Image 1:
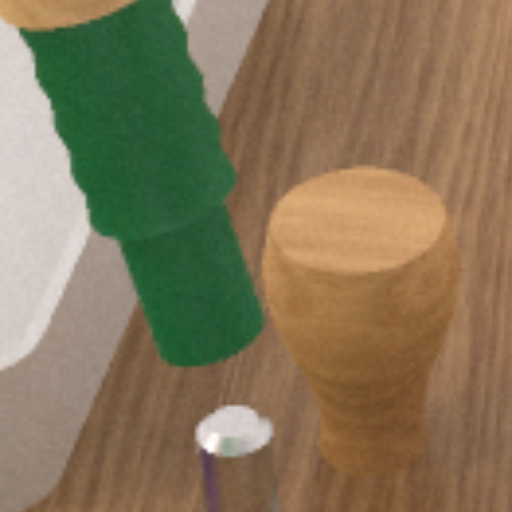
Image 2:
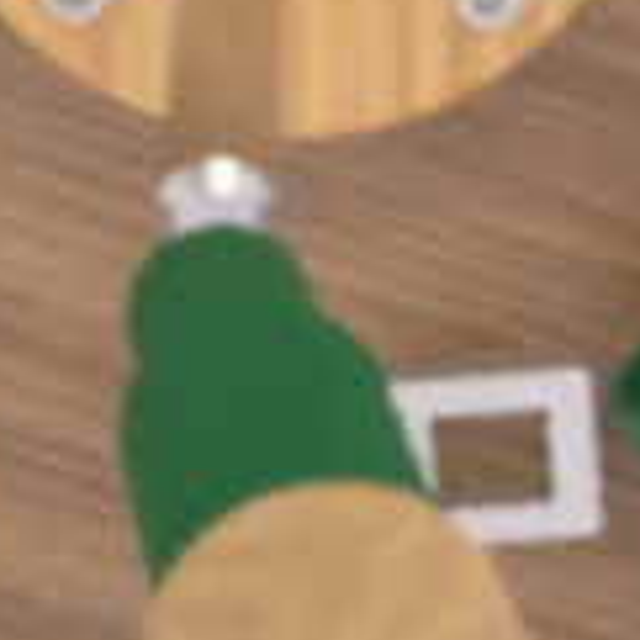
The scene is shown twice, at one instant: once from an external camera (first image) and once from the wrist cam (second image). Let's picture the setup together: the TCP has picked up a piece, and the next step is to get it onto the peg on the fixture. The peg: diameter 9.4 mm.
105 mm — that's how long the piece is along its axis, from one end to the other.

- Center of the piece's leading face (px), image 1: [212, 335]
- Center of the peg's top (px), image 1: [233, 421]
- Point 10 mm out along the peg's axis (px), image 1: [227, 358]
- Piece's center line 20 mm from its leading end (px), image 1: [163, 199]
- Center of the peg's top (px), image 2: [216, 225]
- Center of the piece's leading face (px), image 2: [217, 308]
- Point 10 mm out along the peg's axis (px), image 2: [211, 299]
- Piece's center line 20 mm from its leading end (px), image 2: [255, 426]
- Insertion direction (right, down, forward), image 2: [0.02, -0.54, 0.84]
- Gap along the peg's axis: 13.4 mm
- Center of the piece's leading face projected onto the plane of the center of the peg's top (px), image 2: [223, 209]
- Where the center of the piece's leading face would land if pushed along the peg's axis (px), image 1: [220, 421]
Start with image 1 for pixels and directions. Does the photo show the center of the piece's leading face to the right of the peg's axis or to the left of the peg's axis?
Left
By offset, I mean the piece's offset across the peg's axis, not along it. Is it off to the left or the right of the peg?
left
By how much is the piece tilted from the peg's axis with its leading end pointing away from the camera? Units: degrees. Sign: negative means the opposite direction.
-7
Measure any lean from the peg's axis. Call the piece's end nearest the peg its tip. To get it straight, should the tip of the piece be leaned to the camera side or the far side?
Lean it 7° to the far side.
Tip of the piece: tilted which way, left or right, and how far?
12° to the right
